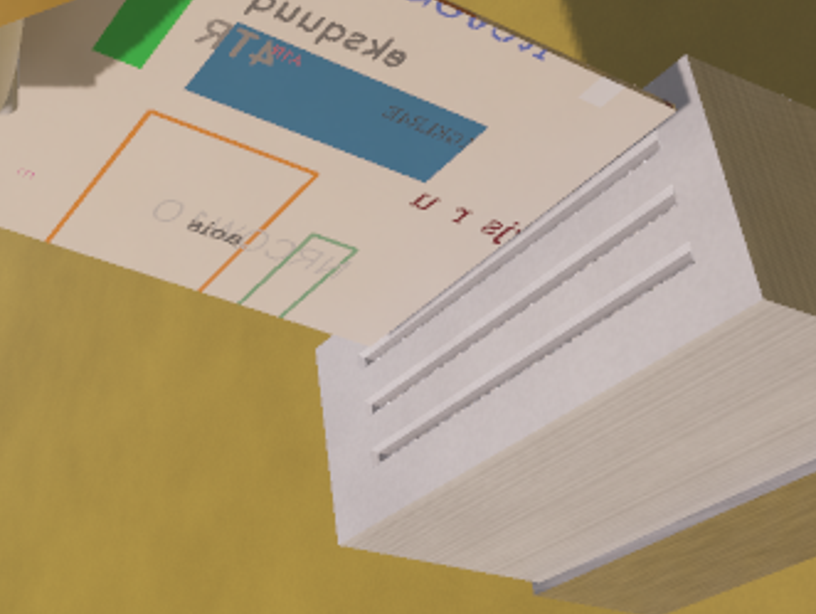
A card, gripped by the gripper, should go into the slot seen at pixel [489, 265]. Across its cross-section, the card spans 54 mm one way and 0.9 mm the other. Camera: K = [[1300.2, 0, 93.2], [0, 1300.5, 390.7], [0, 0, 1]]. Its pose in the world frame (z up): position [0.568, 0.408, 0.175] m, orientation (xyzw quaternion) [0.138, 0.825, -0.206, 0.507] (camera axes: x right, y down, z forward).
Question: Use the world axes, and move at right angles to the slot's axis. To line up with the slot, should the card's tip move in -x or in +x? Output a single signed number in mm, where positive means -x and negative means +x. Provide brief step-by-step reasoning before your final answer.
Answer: Move down in the image ≈ 3.4 mm, along [0.69, 0.72, 0.00]
Move away from the camera ≈ 5.0 mm, along [0.72, -0.69, 0.00]
x: 3.4 × 0.69 + 5.0 × 0.72 = 5.9 mm
So: -5.9
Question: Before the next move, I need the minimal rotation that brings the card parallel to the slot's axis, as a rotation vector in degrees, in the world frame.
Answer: [-3, 0, 0]
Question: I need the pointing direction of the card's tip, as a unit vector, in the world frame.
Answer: [0.00, 0.05, -1.00]
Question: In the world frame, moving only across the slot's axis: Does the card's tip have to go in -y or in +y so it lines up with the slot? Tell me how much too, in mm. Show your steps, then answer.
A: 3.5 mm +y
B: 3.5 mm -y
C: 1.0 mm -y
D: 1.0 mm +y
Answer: Move down in the image ≈ 3.4 mm, along [0.69, 0.72, 0.00]
Move away from the camera ≈ 5.0 mm, along [0.72, -0.69, 0.00]
y: 3.4 × 0.72 + 5.0 × -0.69 = -1.0 mm
So: C
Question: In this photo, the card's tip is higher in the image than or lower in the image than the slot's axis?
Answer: Higher
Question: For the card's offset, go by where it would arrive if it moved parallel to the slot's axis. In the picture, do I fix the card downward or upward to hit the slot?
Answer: Fix it downward in the picture.
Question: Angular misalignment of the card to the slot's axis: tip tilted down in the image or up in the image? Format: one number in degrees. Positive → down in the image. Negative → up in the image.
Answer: 2
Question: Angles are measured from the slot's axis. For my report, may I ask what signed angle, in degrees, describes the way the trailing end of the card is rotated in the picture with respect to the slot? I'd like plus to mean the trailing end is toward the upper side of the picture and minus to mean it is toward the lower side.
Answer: +2°
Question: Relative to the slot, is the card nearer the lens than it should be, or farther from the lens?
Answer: Nearer
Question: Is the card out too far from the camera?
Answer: No
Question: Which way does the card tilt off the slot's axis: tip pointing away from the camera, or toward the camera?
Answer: Toward
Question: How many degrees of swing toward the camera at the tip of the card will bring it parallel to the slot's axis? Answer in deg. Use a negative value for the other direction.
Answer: -2
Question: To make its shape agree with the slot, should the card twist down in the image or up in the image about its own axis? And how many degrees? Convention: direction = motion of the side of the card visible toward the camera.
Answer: Down, 1°
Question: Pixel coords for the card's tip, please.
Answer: [504, 241]
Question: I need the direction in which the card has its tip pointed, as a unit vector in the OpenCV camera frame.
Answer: [0.89, 0.25, 0.38]
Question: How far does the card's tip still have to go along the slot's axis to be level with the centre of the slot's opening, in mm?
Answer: 3.1 mm
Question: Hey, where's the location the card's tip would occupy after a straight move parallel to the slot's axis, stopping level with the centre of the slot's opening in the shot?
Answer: [523, 247]
